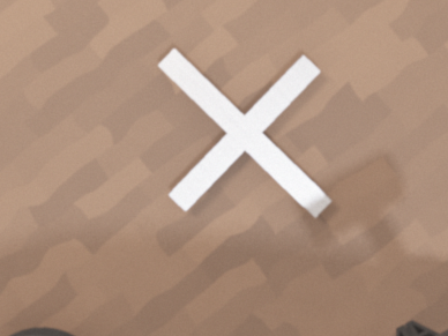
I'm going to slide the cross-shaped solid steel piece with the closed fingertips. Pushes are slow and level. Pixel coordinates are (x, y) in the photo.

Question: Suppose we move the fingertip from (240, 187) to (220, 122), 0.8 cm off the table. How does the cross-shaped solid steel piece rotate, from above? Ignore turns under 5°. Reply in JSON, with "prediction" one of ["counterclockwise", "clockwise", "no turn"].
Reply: {"prediction": "clockwise"}
